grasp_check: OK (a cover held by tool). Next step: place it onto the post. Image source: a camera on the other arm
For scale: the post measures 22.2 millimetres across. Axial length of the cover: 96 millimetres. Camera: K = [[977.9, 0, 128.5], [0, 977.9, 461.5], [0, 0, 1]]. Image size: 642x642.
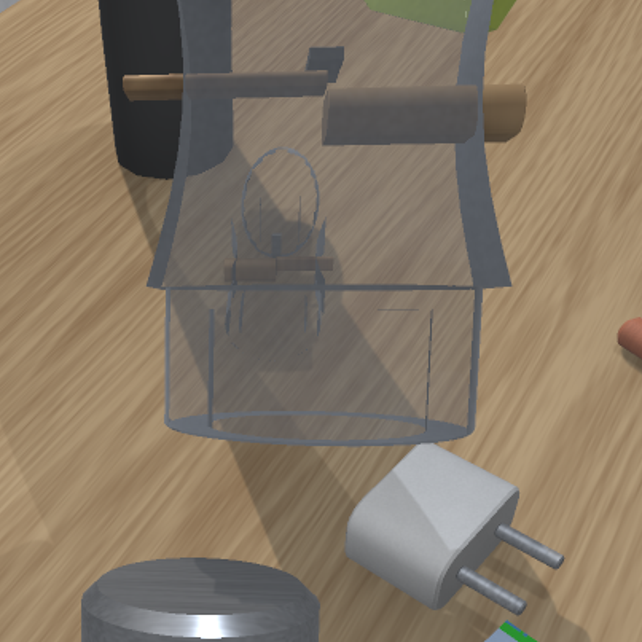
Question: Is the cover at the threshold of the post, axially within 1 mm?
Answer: no
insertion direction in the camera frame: [0.00, 0.99, 0.15]
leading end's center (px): (314, 426)
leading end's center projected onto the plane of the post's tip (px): (311, 548)
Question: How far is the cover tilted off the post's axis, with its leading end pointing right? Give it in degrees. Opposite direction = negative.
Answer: 0
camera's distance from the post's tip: 9.2 cm
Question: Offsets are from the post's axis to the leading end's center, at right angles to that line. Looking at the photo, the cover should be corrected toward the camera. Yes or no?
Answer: Yes
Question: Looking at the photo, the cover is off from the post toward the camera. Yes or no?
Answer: No
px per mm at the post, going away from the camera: 3.0
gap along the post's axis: 13 mm
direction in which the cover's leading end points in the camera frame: [0.00, 0.99, 0.15]
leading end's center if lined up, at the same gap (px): (201, 443)
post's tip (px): (199, 583)
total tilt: 0°
